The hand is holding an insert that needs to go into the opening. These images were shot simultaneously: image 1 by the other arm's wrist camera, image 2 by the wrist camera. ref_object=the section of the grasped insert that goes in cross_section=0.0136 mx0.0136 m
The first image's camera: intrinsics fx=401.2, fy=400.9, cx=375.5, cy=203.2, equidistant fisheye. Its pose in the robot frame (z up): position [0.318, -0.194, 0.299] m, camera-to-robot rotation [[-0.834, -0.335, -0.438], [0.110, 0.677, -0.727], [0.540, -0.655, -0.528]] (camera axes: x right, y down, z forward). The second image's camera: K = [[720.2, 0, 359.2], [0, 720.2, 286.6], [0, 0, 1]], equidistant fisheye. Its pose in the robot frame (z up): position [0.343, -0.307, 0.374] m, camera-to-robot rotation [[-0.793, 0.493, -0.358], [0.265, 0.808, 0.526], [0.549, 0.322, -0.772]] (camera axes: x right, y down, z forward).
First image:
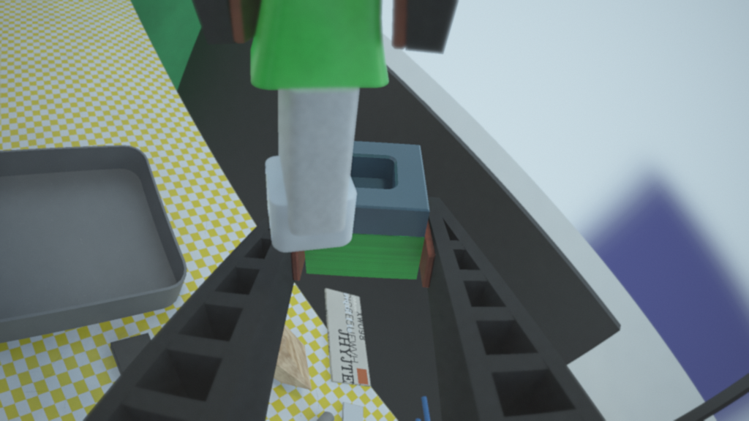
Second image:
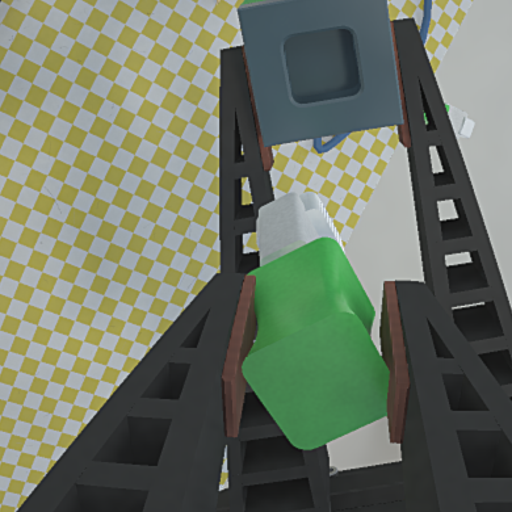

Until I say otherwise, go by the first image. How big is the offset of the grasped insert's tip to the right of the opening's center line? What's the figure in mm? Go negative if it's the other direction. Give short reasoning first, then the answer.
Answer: Tip at (307, 223), opening at (367, 170)
Gap along the axis ≈ 8.2 mm
Pushed straight in, it lands at (310, 255)
Its miss has a component of 55.8 px left
Scale that way ≈ 4.55 px/mm
Offset = 55.8 / 4.55 = 12.3 mm
So: -12.3
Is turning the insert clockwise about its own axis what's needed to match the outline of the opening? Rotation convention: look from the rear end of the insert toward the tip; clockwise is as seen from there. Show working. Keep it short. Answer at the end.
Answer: Across its tip, its midline runs from (272, 226) to (343, 220)
Matched to the opening, that would run from (272, 219) to (343, 227)
So it's rolled about 17° counterclockwise
So: yes
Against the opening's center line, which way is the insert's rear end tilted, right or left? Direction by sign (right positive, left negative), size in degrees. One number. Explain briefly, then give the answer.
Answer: Tip at (307, 223)
30 mm back along its center line: (313, 60)
If it were straight, that would be at (300, 60)
The difference has a component of 13.3 px right
At about 7.22 px/mm, that's 13.3 / 7.22 = 1.8 mm
Its rear end leans asin(1.8 / 30) = 3° that way, so its tip points left
So: 3
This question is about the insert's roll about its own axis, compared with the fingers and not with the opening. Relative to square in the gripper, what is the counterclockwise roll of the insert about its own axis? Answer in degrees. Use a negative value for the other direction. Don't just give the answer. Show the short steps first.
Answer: Across its tip, its midline runs from (272, 226) to (343, 220)
Square in the fingers, that would run from (274, 215) to (342, 232)
So it's rolled about 29° counterclockwise
So: 29
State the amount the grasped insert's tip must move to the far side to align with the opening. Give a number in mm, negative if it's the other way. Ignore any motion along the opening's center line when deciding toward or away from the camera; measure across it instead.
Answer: 29.3
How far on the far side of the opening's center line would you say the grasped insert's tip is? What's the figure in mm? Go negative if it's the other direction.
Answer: -29.3
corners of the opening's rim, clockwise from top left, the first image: (341, 153), (394, 156), (395, 188), (336, 184)
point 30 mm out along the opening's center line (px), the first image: (374, 54)
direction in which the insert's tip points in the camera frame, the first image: [-0.12, 0.77, 0.62]
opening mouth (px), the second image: (322, 67)
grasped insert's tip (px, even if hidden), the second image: (298, 230)
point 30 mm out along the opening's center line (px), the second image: (328, 101)
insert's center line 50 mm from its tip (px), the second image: (321, 368)
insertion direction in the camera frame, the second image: [-0.08, -0.47, 0.88]
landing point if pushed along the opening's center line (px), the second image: (298, 214)
